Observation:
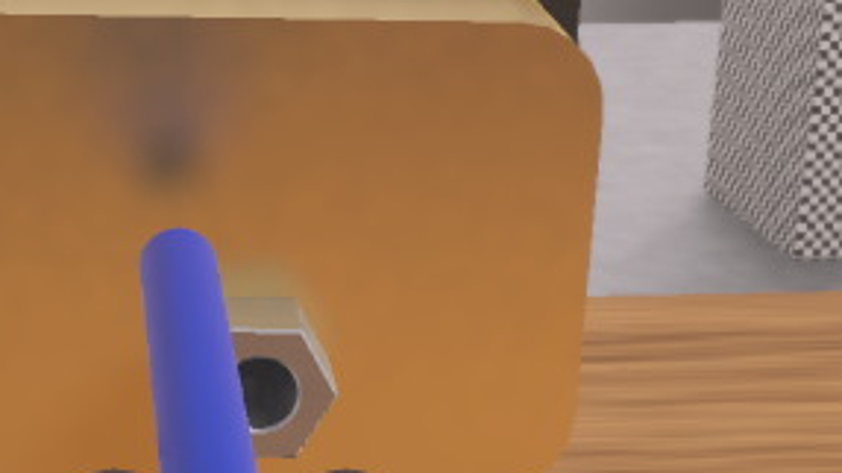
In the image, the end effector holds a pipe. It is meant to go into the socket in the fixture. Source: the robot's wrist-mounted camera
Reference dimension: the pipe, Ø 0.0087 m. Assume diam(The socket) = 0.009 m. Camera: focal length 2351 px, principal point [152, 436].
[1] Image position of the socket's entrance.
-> [260, 394]

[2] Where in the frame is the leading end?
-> [178, 265]

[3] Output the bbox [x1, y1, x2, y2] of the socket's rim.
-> [222, 359, 297, 429]

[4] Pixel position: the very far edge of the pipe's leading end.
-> [184, 300]

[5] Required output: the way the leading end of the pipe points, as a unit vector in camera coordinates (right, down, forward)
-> [-0.04, -0.40, 0.92]

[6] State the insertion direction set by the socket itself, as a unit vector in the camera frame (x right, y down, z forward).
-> [-0.03, -0.37, 0.93]

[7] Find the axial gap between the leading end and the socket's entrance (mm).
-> 8

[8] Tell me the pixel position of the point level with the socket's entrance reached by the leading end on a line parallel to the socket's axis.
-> [175, 243]

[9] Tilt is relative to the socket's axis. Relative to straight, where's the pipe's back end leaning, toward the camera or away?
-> It's leaning away from the camera.

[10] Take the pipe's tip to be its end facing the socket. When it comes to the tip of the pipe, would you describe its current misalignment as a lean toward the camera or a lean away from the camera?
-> Toward

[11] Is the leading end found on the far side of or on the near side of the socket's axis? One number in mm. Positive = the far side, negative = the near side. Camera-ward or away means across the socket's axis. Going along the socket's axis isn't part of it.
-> -20

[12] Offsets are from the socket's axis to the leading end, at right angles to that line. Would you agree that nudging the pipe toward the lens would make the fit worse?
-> Yes

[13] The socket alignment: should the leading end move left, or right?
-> right

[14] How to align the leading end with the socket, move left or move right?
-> right
